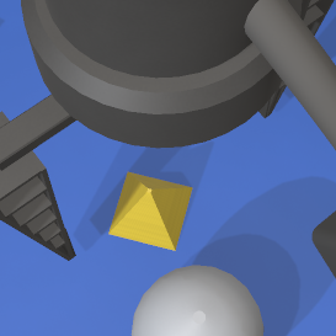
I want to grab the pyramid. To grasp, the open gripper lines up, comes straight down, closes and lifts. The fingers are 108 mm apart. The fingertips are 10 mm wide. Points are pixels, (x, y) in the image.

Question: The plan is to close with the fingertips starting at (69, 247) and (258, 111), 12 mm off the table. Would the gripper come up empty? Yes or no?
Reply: Yes
